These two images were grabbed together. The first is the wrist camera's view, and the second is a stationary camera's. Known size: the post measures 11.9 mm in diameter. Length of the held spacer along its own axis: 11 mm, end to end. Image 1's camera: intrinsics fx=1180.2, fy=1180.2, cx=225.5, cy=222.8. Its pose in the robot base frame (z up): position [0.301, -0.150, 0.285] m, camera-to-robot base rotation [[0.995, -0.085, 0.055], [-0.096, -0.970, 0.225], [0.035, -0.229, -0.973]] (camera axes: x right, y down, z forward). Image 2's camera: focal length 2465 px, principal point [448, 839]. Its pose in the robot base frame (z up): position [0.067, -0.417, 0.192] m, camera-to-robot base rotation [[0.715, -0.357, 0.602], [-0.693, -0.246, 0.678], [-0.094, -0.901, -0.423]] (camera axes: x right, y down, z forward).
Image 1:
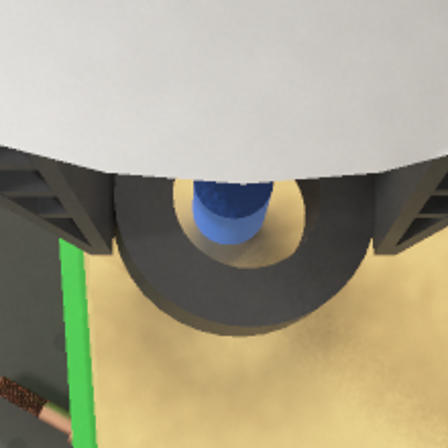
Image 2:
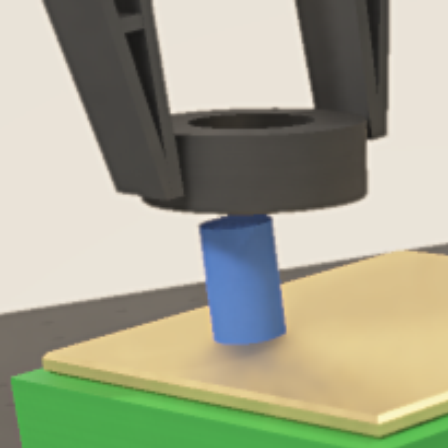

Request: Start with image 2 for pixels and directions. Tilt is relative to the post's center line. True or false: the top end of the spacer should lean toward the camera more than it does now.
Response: True

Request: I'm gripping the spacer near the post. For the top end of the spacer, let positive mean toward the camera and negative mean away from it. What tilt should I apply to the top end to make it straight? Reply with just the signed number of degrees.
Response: 2

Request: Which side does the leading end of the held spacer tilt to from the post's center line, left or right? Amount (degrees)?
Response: Left, 5°

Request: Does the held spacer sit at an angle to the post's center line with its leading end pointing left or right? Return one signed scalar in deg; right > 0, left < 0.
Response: -5
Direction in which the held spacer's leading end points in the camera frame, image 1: [-0.12, 0.21, 0.97]
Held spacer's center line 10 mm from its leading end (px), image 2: [251, 131]
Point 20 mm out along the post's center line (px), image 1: [240, 138]
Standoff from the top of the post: 4 mm
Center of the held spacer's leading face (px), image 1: [236, 213]
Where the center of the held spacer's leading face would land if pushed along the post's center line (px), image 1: [235, 220]
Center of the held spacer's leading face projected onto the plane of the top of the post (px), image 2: [258, 225]

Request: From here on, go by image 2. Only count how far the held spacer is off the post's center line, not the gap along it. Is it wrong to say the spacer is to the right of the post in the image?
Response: No
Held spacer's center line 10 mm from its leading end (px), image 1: [245, 197]
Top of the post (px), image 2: [235, 221]
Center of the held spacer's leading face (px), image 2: [254, 197]
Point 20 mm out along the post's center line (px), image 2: [218, 91]

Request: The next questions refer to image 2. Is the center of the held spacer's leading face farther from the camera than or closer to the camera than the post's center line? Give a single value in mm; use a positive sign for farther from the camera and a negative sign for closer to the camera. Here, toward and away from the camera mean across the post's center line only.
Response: -5
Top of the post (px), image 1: [233, 179]
